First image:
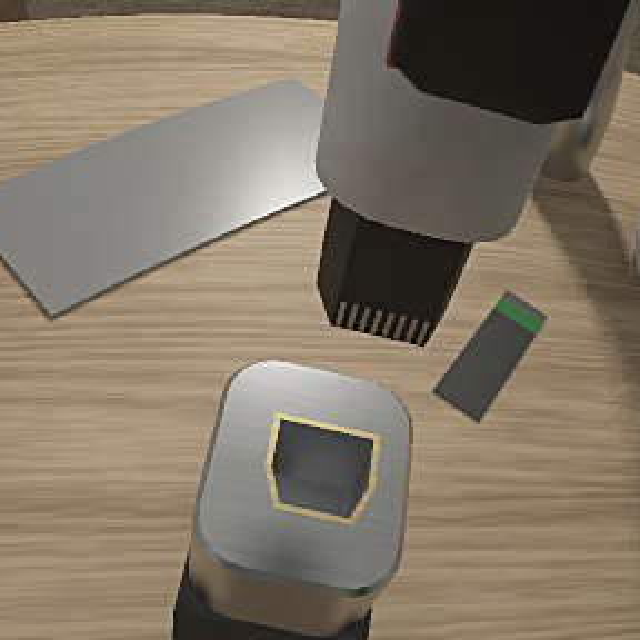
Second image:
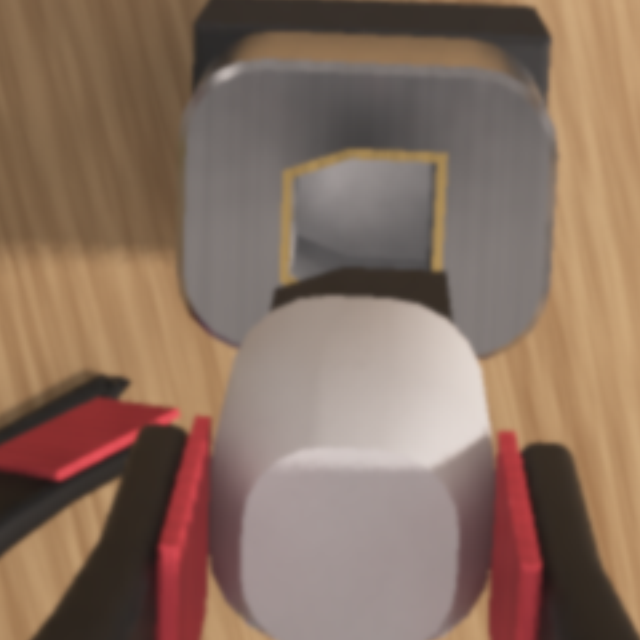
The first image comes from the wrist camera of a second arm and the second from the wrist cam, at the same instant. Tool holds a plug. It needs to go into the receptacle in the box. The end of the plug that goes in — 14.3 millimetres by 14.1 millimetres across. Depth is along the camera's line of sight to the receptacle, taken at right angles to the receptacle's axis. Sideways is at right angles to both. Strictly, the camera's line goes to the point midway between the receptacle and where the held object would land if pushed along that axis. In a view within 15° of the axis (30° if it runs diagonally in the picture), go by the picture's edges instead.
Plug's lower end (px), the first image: (381, 291)
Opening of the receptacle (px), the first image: (321, 468)
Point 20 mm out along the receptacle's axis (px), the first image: (349, 389)
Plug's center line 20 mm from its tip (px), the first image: (427, 142)
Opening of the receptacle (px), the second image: (362, 230)
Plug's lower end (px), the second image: (357, 349)
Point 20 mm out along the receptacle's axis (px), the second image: (360, 286)
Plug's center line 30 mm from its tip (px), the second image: (351, 495)
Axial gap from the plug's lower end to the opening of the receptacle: 38.1 mm
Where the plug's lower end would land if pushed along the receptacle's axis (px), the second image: (362, 229)
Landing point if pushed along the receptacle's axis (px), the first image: (320, 468)
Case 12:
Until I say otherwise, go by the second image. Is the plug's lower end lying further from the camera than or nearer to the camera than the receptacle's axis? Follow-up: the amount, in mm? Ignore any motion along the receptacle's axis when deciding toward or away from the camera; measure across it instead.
Nearer, 0.1 mm
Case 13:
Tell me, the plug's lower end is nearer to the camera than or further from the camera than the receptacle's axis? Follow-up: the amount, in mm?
Nearer, 0.1 mm
